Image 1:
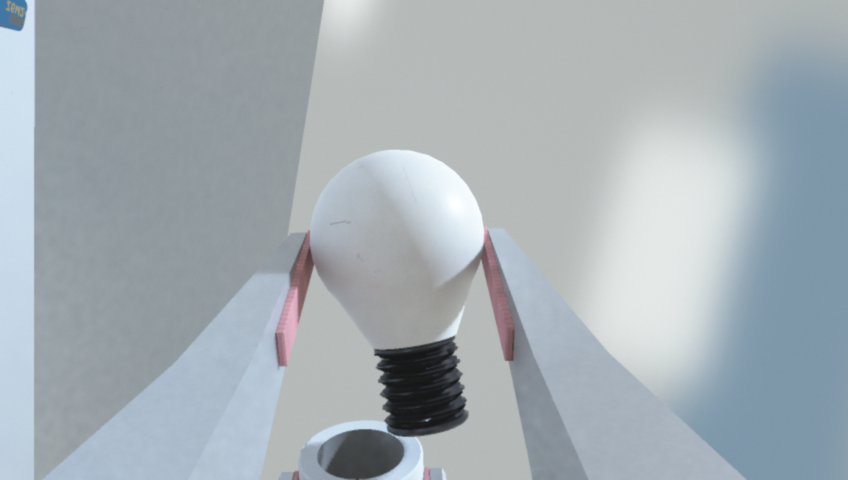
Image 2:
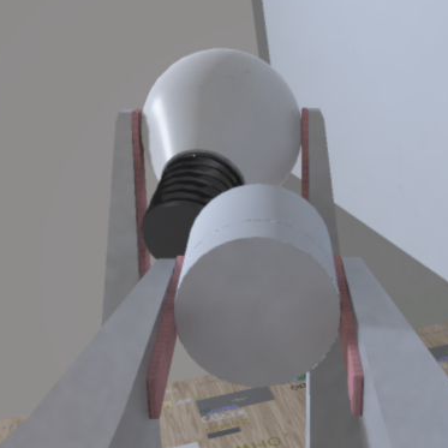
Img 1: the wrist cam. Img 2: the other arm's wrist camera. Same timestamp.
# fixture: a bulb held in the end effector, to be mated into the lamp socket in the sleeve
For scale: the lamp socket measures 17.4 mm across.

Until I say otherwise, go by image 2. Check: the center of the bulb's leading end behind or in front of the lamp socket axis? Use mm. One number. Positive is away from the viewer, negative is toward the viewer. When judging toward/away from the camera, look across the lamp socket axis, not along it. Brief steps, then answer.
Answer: Image 2: leading end at (185, 240), lamp socket at (259, 251)
Image 1: leading end at (428, 424), lamp socket at (360, 452)
Let g be the gap along the axis, d the offset away from image 2's camera, and s the offset to the right in image 2
s ≈ -13.3 mm
In image 2 it looks 1.6 mm out along the axis: 0.38 g - 0.92 d - 0.11 s = 1.6
In image 1 it looks 4.4 mm out along the axis: 0.83 g - 0.55 d - 0.04 s = 4.4
Solving: g = 6.3 mm, d = 2.4 mm
Final answer: +2.4
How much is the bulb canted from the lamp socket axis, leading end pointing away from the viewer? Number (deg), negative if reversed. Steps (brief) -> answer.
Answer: Leading end at (185, 240)
50 mm back along its center line: (232, 101)
If it were straight, that would be at (204, 161)
The difference has a component of 66.5 px toward the viewer
At about 4.29 px/mm, that's 66.5 / 4.29 = 15.5 mm
Its back end leans asin(15.5 / 50) = 18° that way, so its leading end points away from the viewer
Final answer: +18
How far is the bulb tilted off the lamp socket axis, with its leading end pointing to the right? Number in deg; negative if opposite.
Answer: -5
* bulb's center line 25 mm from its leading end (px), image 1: (407, 299)
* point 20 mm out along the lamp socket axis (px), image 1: (356, 362)
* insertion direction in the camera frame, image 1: [0.01, 0.95, 0.30]
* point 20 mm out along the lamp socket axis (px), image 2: (260, 212)
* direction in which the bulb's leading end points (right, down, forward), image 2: [-0.11, 0.65, -0.75]
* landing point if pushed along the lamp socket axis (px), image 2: (181, 253)
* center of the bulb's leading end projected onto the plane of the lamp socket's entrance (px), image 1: (428, 451)
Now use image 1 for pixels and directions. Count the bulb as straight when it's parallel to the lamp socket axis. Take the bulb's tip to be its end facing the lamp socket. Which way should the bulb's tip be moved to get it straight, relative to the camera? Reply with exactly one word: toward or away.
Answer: away
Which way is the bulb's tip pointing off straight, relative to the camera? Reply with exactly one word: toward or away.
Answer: toward
